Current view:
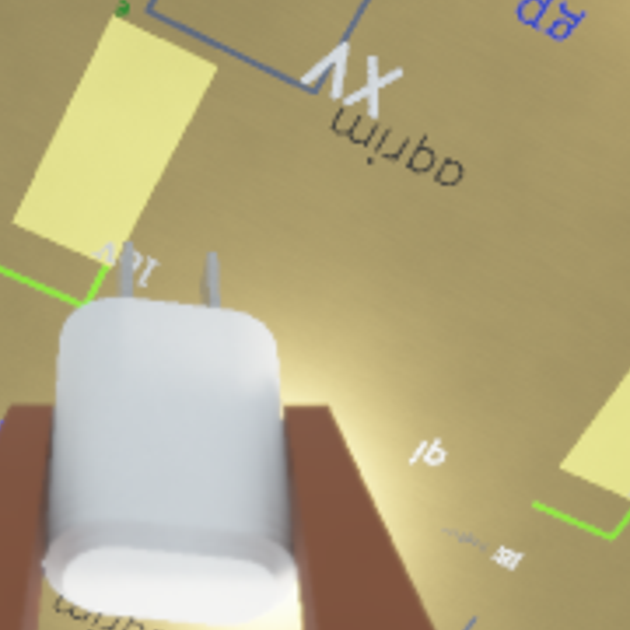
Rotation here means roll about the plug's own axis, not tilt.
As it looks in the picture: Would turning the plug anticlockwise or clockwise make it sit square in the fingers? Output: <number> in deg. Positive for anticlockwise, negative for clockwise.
+9.7
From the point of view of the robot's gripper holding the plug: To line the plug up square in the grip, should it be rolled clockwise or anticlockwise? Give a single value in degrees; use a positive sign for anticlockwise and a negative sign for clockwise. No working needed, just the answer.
+9.7
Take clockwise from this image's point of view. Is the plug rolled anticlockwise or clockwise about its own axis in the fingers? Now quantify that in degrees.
9.7° clockwise
